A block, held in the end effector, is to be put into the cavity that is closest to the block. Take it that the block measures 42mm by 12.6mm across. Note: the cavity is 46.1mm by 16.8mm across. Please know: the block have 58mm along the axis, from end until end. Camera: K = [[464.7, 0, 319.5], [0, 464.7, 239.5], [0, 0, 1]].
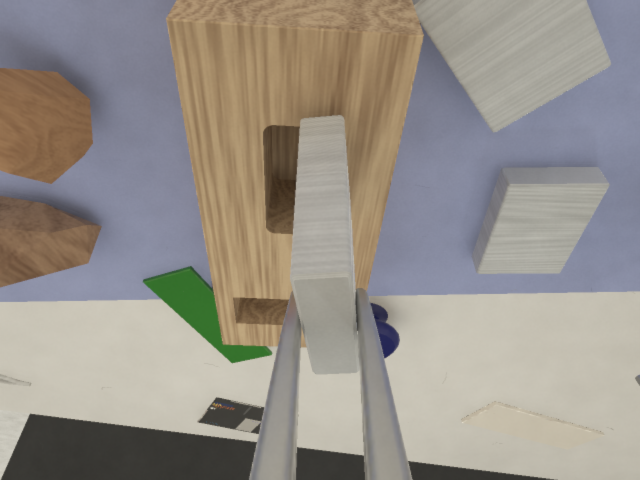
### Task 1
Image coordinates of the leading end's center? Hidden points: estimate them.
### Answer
x=328, y=173
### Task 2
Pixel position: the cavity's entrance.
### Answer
x=289, y=185
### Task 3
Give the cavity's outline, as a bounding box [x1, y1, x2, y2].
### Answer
[262, 124, 319, 235]
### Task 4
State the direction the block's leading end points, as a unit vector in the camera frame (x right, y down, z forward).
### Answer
[0.01, -0.73, 0.68]
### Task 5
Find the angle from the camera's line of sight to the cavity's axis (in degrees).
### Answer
40 degrees
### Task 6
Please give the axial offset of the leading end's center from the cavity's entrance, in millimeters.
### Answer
2.6 mm
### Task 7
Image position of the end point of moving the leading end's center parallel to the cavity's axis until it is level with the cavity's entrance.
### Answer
x=328, y=168
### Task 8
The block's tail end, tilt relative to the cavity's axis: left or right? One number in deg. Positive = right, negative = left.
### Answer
0
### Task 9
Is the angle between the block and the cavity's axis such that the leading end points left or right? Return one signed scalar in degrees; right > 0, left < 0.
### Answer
0
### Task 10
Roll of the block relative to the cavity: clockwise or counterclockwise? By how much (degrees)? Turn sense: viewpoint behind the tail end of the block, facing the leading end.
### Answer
Counterclockwise, 9 degrees
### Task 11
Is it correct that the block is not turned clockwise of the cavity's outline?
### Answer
Yes
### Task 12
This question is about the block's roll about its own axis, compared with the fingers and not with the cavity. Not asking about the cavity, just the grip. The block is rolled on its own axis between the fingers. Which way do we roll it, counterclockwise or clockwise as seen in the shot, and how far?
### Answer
Clockwise, 5°
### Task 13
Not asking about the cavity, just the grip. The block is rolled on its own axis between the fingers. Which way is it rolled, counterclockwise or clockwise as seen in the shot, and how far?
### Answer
Counterclockwise, 5°
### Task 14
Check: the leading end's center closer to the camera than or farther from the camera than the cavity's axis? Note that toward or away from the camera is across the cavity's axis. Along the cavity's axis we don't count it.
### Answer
Closer
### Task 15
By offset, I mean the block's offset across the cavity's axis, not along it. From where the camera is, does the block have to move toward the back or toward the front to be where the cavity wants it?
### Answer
back
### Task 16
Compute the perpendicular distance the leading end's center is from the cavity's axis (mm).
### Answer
14.7 mm
